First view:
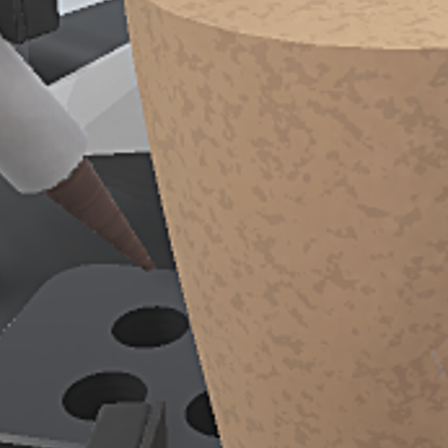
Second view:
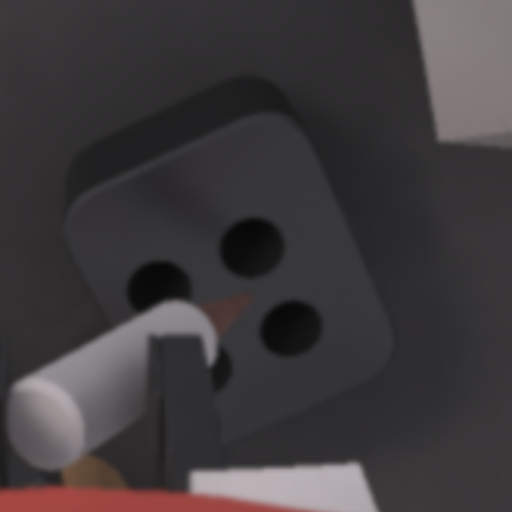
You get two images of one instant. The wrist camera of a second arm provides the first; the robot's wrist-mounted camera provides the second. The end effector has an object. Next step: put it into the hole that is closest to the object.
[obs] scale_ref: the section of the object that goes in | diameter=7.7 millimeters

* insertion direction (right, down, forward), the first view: [0.00, 0.92, 0.38]
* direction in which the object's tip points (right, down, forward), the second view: [0.49, -0.08, 0.87]

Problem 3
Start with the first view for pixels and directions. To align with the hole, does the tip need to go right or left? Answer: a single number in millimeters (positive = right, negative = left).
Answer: -0.5

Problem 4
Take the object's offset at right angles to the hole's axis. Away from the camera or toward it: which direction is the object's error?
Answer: Toward the camera.

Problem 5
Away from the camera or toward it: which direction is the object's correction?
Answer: Away from the camera.
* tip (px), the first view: (149, 267)
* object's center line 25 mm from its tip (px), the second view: (177, 341)
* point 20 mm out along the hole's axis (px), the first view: (140, 204)
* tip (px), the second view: (247, 297)

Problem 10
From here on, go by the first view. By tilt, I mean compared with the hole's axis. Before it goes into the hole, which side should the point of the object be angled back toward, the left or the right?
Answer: It should be angled back toward the left.

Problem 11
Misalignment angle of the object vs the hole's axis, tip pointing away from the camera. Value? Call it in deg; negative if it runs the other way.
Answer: 16

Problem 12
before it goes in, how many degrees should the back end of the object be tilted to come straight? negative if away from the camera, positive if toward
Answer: -16°
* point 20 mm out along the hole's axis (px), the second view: (269, 299)
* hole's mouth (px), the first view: (150, 326)
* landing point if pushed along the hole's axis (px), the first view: (155, 340)
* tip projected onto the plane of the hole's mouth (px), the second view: (238, 266)
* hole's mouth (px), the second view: (252, 248)
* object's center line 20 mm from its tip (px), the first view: (68, 178)
